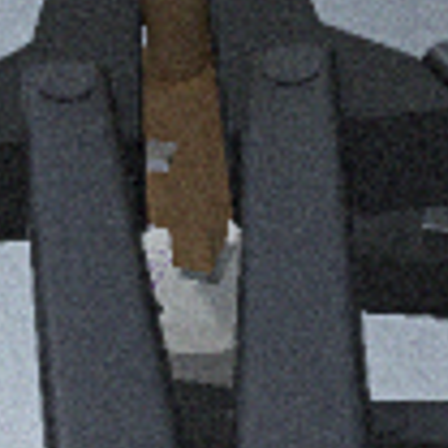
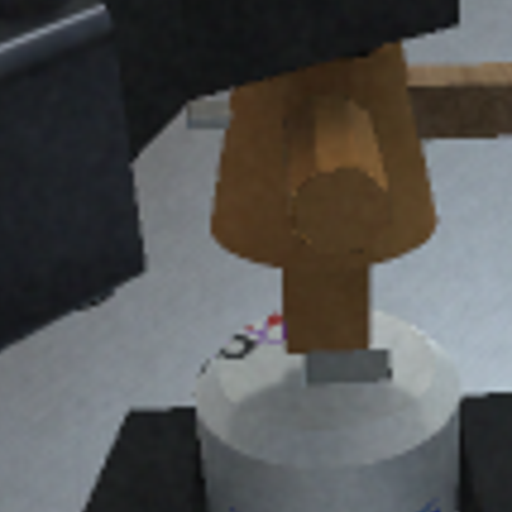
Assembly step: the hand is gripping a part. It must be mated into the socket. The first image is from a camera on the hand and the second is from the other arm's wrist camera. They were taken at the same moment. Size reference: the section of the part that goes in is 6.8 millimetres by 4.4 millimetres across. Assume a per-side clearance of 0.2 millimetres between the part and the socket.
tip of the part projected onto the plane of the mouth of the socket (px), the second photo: [327, 367]
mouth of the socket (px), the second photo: [347, 366]
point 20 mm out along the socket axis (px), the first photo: [196, 125]
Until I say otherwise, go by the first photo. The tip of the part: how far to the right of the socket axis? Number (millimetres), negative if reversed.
-1
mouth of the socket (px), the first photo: [208, 260]
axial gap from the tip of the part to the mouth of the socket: 3 mm
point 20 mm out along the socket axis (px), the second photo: [340, 149]
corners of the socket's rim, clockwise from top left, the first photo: [200, 236], [239, 244], [217, 285], [177, 276]
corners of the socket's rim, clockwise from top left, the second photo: [304, 352], [388, 348], [392, 380], [304, 384]
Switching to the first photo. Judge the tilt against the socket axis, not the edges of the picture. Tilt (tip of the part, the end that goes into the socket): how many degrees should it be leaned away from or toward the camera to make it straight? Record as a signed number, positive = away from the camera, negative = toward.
2°
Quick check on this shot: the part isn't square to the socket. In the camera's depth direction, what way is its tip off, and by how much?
Toward the camera, 2°
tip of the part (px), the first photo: [202, 252]
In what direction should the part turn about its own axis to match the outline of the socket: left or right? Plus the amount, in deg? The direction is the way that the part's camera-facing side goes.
3 degrees left
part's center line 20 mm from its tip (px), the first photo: [186, 110]
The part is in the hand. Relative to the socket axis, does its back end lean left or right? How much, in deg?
1 degree left
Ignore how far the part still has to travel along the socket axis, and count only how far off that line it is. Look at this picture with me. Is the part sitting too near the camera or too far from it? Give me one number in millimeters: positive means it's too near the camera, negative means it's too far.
+2 mm
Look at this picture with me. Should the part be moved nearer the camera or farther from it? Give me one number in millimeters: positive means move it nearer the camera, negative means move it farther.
-2 mm
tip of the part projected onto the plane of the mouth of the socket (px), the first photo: [203, 270]
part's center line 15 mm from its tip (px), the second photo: [322, 172]
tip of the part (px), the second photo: [326, 338]
